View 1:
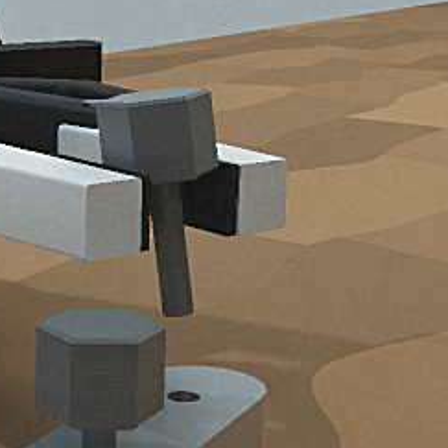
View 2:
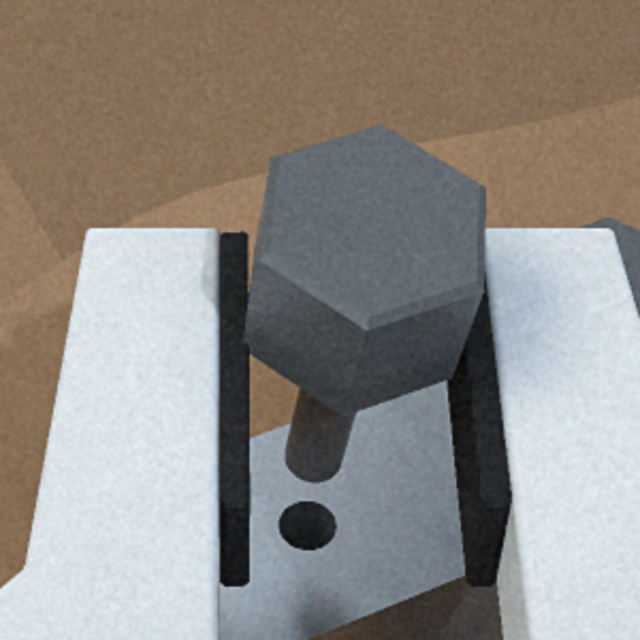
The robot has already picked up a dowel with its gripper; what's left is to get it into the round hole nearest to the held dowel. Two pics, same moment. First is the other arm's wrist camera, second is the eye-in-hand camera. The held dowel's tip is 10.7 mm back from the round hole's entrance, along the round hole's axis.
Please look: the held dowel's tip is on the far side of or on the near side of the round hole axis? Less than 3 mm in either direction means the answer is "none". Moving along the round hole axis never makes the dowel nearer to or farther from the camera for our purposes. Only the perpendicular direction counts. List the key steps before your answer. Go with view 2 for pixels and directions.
View 2: bottom at (313, 456), round hole at (307, 525)
View 1: bottom at (178, 313), round hole at (183, 396)
Let g be the gap along the axis, d the offset away from view 2's camera, and s the offset to the right in view 2
s ≈ 0.1 mm
In view 2 it looks 4.7 mm out along the axis: 0.54 g + 0.84 d = 4.7
In view 1 it looks 10.5 mm out along the axis: 0.95 g - 0.26 d - 0.2 s = 10.5
Solving: g = 10.7 mm, d = -1.3 mm
Answer: none
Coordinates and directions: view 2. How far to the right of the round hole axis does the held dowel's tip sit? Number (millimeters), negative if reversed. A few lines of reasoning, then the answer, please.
Bottom at (313, 456), round hole at (307, 525)
Gap along the axis ≈ 10.7 mm
Pushed straight in, it lands at (308, 541)
Its miss has a component of 1.9 px right
Scale that way ≈ 13.59 px/mm
Offset = 1.9 / 13.59 = 0.1 mm
Answer: 0.1
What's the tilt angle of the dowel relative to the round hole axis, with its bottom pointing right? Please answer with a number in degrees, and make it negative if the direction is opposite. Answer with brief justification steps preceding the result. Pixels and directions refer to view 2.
Bottom at (313, 456)
20 mm back along its center line: (355, 297)
If it were straight, that would be at (323, 267)
The difference has a component of 33.0 px right
At about 16.51 px/mm, that's 33.0 / 16.51 = 2.0 mm
Its back end leans asin(2.0 / 20) = 6° that way, so its bottom points left
Answer: -6
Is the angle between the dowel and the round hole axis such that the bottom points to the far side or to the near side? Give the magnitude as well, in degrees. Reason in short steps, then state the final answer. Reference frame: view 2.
If it were straight, the dowel would be seen about 35° from end-on
It's seen about 29° from end-on
Its back end leans 35 - 29 = 6° to the near side, so its bottom points to the far side
Answer: Far side, 6°
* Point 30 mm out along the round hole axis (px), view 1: (190, 166)
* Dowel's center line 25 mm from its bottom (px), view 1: (155, 120)
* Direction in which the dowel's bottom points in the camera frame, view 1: [0.12, 0.99, 0.11]
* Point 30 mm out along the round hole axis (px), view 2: (321, 258)
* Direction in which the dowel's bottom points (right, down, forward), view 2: [-0.09, 0.59, 0.80]
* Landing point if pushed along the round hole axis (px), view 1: (176, 393)
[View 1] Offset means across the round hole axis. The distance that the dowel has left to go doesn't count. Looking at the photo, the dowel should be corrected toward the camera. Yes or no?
Yes
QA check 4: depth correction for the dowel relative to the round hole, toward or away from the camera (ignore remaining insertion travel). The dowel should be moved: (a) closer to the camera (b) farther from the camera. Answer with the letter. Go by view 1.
a
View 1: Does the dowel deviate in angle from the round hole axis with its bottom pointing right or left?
Right
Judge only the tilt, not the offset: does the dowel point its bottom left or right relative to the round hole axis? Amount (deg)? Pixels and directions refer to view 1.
Right, 8°
